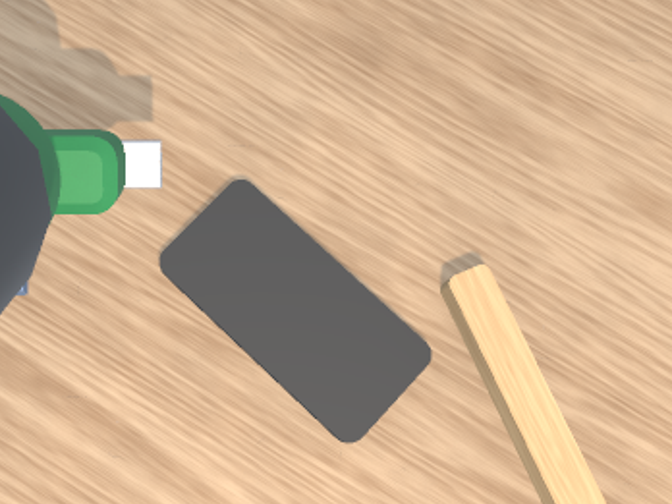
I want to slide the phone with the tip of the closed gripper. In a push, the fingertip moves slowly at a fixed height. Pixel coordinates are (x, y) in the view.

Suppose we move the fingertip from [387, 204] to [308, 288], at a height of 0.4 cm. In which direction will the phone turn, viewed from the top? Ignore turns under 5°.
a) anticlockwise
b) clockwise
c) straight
c
